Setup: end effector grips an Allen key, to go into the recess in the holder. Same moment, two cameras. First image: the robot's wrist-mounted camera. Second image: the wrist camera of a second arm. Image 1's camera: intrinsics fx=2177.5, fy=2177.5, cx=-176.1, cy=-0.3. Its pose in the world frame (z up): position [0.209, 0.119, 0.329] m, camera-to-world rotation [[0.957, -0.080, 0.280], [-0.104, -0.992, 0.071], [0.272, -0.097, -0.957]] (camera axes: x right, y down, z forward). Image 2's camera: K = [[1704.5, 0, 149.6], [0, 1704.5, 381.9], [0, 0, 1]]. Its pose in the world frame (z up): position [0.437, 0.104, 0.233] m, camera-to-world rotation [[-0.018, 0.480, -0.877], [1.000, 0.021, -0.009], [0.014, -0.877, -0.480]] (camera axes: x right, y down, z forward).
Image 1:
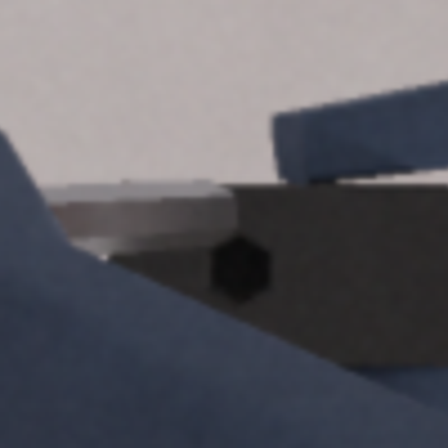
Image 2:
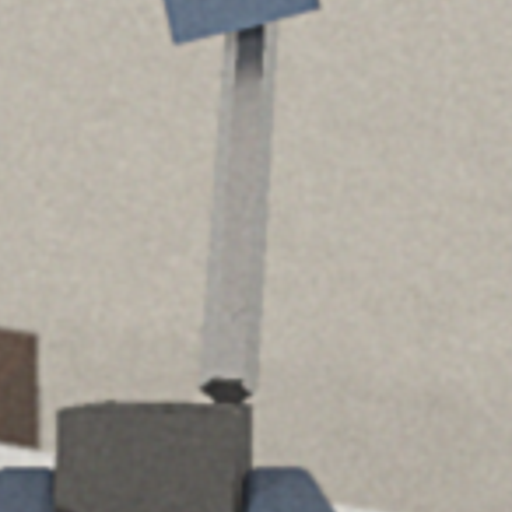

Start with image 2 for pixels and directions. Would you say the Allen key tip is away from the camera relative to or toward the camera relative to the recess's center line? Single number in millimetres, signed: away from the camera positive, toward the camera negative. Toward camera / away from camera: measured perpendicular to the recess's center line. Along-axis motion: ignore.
1.7

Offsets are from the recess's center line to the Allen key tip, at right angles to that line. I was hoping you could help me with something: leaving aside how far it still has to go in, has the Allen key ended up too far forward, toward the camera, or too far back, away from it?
back

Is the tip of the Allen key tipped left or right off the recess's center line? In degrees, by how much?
Left, 3°

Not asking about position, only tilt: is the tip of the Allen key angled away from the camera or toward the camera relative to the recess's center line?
Toward
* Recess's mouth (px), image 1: (240, 270)
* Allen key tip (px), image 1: (213, 212)
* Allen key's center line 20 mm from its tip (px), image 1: (86, 220)
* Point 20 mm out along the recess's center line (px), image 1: (234, 288)
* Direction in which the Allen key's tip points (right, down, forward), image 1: [0.65, 0.04, 0.76]
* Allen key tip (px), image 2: (227, 393)
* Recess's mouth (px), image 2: (172, 405)
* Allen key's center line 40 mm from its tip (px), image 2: (249, 61)
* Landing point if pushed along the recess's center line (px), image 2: (227, 405)
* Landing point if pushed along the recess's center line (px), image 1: (214, 211)
